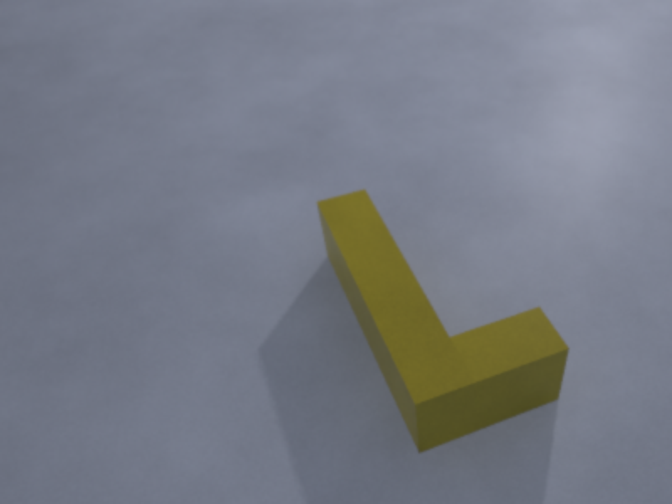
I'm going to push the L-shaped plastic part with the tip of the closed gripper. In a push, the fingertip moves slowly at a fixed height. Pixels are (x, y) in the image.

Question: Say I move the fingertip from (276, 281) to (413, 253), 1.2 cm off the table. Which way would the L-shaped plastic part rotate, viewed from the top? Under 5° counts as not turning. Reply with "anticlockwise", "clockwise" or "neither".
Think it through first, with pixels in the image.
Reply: In the image, it goes mostly right.
The center of mass is at (416, 322).
The push's line passes above the center of mass.
Pushing right, above the center of mass, turns it clockwise.
Answer: clockwise
